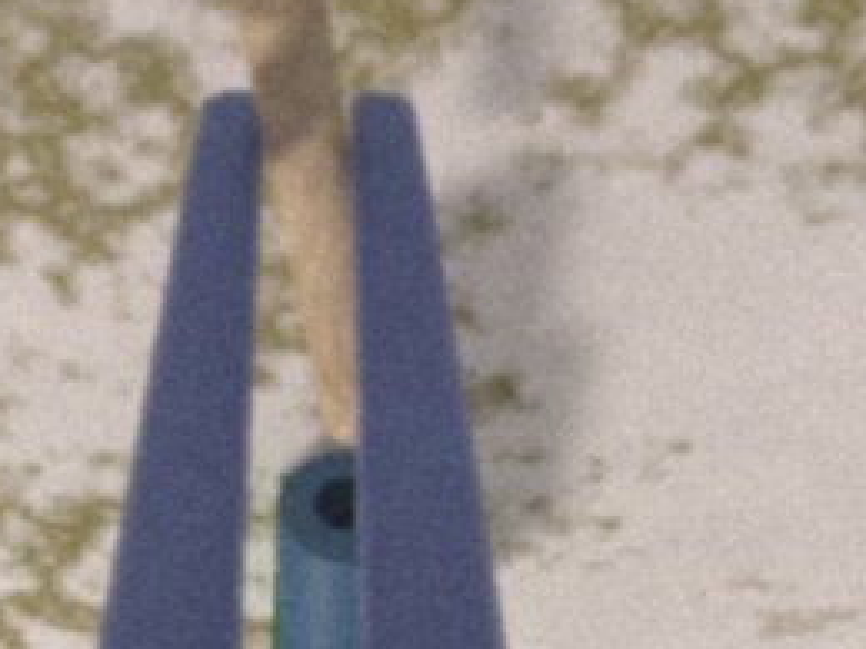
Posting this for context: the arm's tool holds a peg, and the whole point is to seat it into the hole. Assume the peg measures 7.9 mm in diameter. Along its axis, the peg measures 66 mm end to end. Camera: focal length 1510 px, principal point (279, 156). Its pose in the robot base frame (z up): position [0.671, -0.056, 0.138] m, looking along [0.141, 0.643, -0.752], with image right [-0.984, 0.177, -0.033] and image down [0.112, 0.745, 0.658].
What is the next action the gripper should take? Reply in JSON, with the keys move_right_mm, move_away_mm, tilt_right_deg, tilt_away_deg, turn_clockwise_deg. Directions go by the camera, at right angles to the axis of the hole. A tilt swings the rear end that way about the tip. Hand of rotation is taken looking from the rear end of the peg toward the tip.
{"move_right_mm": -0.9, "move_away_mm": -0.3, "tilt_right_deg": 7, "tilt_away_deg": 6, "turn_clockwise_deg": 0}

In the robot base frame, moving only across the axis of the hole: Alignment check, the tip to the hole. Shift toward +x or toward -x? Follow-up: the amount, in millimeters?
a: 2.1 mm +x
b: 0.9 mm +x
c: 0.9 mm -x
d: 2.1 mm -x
b

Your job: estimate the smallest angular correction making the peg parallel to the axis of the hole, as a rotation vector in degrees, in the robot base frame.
[6, -1, -8]

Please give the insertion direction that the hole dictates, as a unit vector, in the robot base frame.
[0.17, 0.98, 0.00]
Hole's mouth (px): (346, 503)
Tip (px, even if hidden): (358, 419)
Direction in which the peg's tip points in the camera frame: [0.14, 0.68, 0.72]
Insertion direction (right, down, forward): [0.00, 0.75, 0.66]
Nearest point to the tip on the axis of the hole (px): (350, 421)
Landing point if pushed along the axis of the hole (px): (354, 501)
